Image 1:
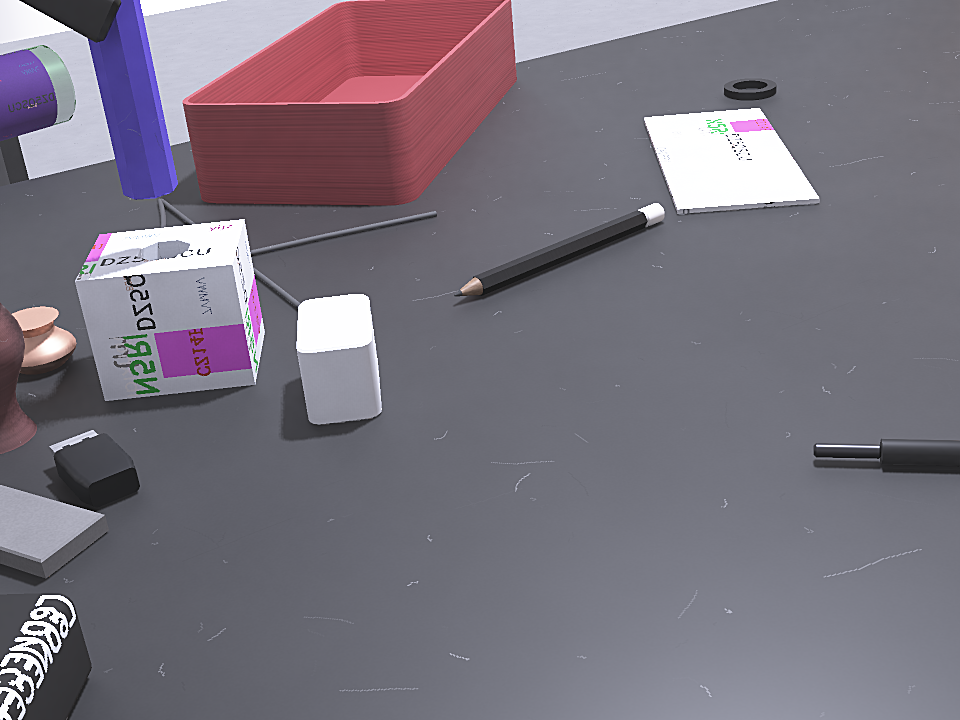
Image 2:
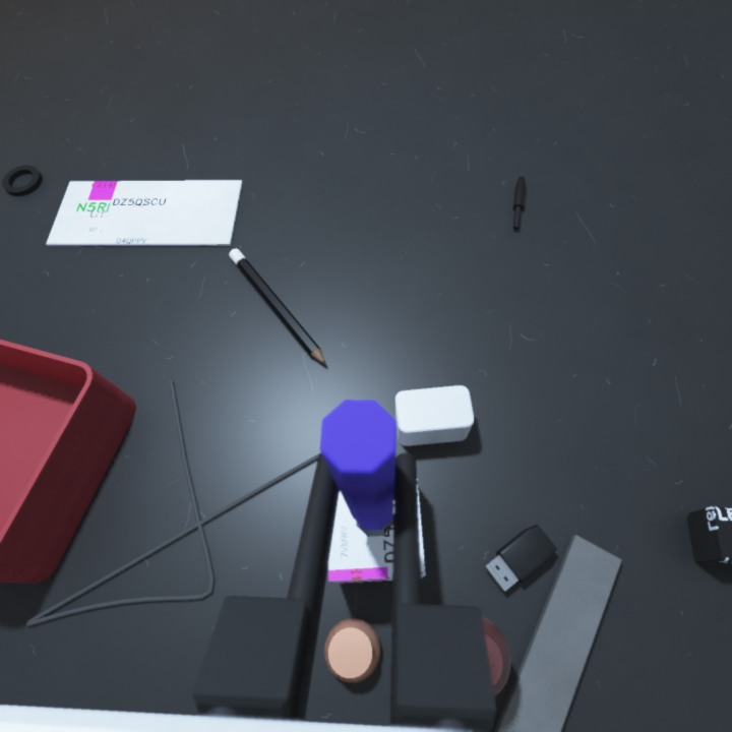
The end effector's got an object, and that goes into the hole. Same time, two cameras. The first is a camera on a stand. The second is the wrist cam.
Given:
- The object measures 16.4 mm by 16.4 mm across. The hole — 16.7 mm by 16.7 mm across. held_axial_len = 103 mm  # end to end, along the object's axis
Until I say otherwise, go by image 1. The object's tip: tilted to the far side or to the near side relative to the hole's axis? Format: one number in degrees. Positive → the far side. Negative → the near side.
0
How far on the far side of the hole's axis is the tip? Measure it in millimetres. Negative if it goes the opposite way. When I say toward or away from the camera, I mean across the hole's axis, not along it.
0.0
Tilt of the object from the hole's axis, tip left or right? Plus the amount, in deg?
0°
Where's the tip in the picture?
(151, 190)
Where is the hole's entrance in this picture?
(163, 249)
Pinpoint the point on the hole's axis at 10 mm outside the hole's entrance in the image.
(157, 221)
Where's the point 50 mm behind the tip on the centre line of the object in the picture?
(117, 37)
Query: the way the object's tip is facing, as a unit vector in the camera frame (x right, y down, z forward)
[0.08, 0.88, 0.46]
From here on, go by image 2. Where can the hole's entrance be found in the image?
(374, 516)
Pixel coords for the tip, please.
(372, 509)
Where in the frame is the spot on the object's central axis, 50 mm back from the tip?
(367, 484)
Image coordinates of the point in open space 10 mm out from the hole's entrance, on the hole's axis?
(373, 513)
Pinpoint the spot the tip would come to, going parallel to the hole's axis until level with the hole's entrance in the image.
(374, 516)
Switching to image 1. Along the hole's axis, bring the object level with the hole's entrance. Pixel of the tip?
(163, 249)
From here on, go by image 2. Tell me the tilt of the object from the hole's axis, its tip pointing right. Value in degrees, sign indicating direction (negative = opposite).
-1
